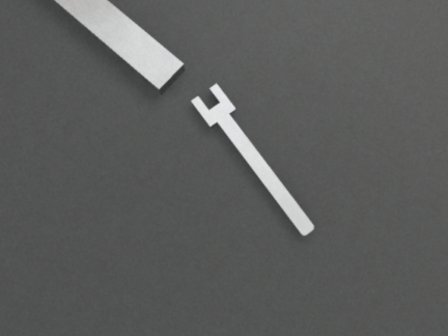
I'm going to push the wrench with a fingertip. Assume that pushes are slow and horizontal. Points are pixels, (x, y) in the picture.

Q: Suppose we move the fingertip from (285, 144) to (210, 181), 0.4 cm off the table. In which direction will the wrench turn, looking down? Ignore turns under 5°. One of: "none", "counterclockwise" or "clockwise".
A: clockwise
